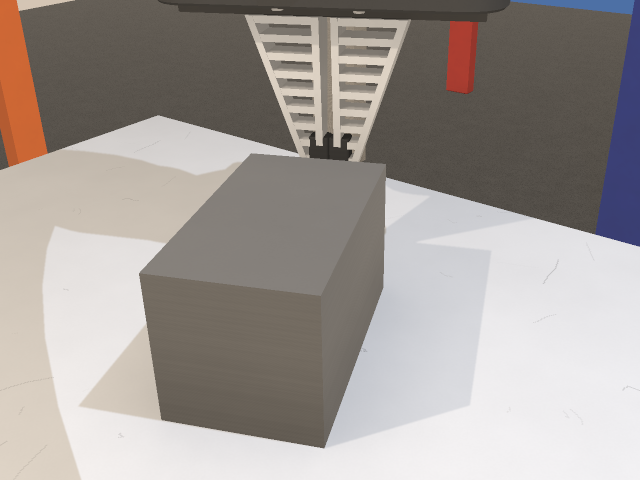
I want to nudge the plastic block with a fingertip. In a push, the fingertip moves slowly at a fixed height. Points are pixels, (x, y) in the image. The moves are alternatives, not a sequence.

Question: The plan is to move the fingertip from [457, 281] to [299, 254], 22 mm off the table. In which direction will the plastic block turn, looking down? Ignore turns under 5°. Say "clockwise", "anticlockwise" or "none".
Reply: anticlockwise

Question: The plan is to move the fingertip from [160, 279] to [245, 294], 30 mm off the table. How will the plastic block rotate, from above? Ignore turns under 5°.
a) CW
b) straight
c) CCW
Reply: c

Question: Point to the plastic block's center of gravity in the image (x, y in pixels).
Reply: [282, 281]

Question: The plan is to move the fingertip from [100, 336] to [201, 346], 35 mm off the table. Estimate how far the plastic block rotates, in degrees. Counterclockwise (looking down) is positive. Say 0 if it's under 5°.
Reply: 23
